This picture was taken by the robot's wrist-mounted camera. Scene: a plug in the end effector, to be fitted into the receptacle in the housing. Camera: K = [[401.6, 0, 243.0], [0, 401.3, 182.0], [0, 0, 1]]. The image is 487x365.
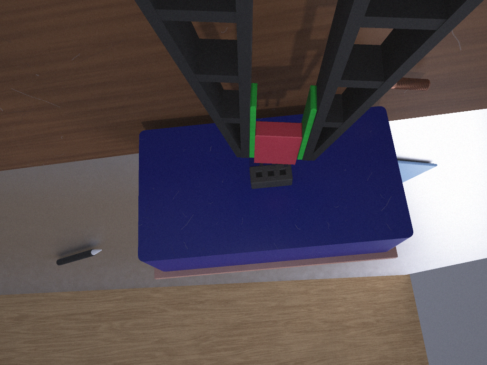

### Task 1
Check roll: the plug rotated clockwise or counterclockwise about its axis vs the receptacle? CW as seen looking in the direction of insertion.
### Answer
clockwise
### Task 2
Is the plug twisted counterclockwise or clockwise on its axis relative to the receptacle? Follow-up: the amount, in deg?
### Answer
7.4° clockwise
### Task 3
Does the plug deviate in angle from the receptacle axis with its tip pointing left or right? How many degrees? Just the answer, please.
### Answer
3.4° left
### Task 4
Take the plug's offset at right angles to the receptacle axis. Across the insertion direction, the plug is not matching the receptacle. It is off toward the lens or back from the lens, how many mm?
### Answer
Back from the lens, 1.4 mm.
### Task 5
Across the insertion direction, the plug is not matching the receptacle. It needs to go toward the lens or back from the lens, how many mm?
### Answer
Toward the lens, 1.4 mm.
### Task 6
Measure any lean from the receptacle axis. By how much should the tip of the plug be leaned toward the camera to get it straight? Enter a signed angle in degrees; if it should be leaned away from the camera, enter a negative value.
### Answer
-2.6°
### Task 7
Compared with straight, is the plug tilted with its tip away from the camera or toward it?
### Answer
It's tilted with its tip toward the camera.
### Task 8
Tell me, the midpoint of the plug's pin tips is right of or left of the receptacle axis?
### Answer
right
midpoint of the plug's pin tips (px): [273, 164]
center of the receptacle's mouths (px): [270, 172]
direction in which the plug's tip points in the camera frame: [0.01, 0.37, 0.93]
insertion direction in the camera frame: [0.07, 0.33, 0.94]
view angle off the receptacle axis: 20.6°
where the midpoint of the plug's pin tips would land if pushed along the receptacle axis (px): [273, 169]
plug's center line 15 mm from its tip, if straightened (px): [273, 150]
